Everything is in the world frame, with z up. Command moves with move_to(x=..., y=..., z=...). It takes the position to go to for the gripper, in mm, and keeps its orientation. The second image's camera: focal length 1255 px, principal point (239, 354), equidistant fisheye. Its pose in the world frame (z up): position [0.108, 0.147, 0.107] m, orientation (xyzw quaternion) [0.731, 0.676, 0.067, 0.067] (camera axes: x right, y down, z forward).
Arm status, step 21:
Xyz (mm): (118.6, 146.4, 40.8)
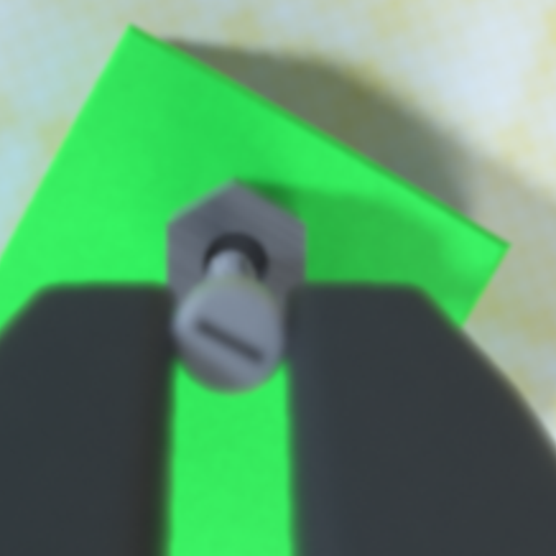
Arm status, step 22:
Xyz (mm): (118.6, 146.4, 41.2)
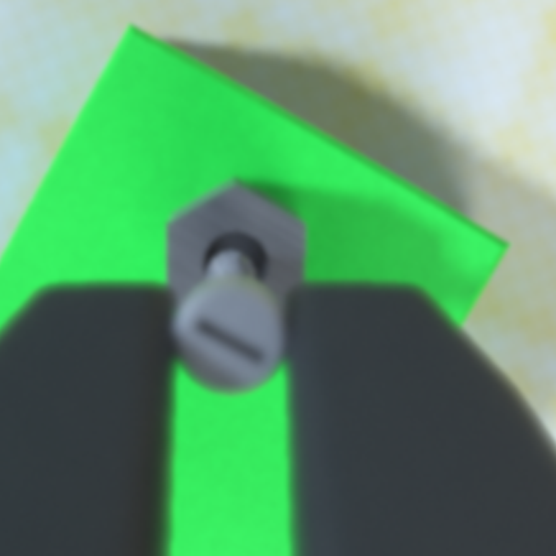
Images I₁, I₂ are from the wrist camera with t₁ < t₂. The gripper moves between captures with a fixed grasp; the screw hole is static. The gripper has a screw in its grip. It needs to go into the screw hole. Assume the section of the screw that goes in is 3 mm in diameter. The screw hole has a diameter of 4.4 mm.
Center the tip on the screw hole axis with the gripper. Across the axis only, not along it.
move_to(x=118.2, y=146.8, z=41.2)
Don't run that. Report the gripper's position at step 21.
(118.6, 146.4, 40.8)
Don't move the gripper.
move_to(x=118.6, y=146.4, z=41.2)
